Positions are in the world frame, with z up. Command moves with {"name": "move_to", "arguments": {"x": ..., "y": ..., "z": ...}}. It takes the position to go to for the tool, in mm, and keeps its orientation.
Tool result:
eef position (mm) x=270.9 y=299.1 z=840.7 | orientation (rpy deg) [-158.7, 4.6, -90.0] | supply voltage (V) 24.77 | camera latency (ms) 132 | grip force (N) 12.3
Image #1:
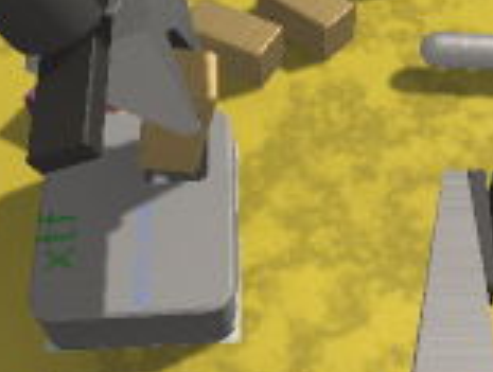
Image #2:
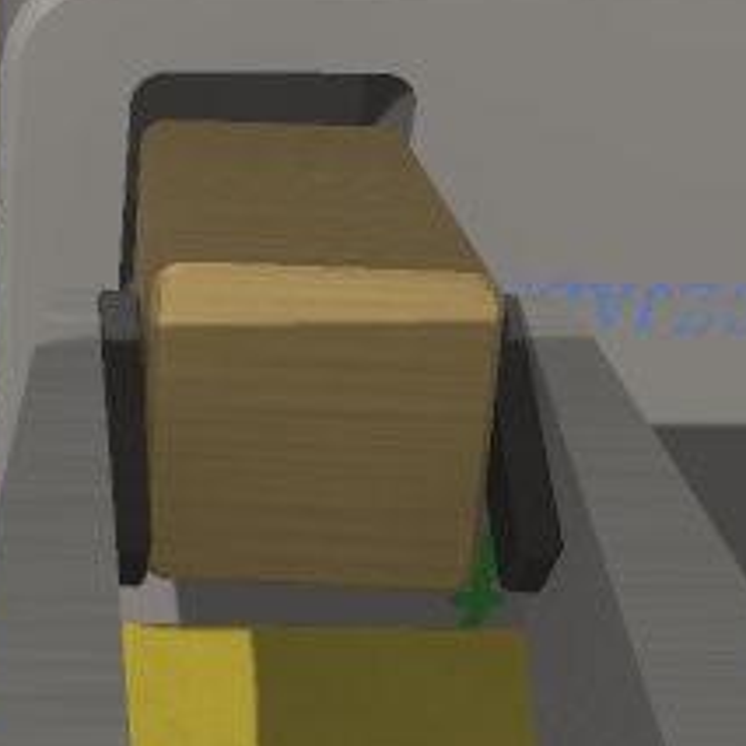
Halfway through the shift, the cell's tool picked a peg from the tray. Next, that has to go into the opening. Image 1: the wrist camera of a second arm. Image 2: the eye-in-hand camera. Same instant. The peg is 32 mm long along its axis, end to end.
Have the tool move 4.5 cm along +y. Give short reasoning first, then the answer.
Now at x=270.9 y=299.1 z=840.7
Move by x=0.0 y=45.0 z=0.0
x: 270.9 + 0.0 = 270.9
y: 299.1 + 45.0 = 344.1
z: 840.7 + 0.0 = 840.7
Answer: {"name": "move_to", "arguments": {"x": 270.9, "y": 344.1, "z": 840.7}}
